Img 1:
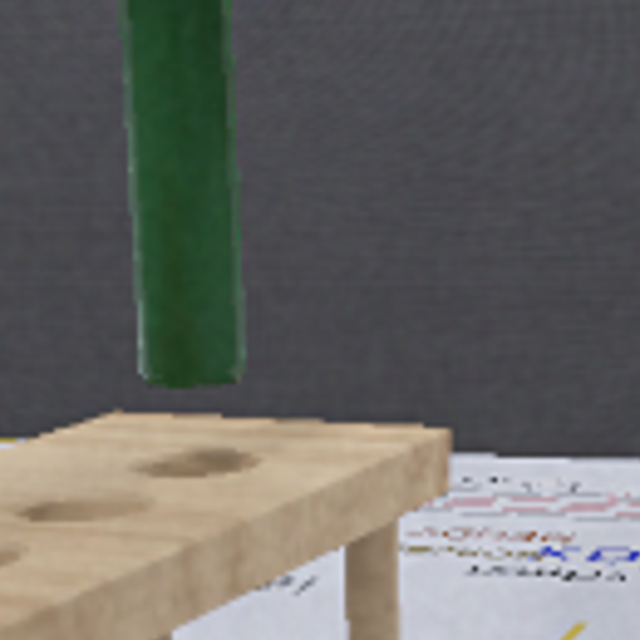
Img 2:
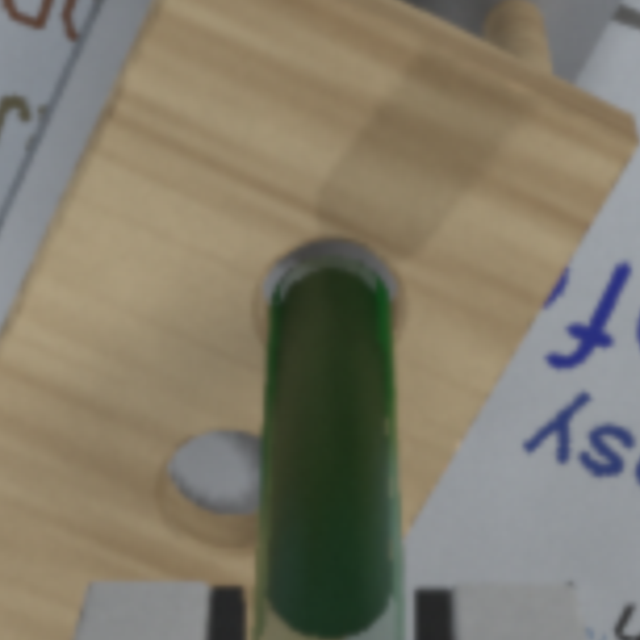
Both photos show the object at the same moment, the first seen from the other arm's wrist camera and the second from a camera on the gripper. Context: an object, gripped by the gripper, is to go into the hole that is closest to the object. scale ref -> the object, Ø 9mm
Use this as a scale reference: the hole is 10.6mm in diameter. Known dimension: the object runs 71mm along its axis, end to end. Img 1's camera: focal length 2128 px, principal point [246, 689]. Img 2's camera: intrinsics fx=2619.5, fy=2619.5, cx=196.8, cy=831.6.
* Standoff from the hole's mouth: 7 mm
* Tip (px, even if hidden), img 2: [330, 308]
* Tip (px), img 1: [193, 380]
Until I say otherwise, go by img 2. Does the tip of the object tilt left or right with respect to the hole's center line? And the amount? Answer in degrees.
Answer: Left, 0.2°
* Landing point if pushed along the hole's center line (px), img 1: [197, 456]
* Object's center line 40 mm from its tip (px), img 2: [329, 588]
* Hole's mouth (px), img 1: [193, 463]
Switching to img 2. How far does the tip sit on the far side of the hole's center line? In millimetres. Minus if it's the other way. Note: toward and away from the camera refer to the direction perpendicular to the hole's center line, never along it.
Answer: -3
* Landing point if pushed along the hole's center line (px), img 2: [331, 270]
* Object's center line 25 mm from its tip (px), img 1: [178, 76]
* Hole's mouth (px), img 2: [329, 309]
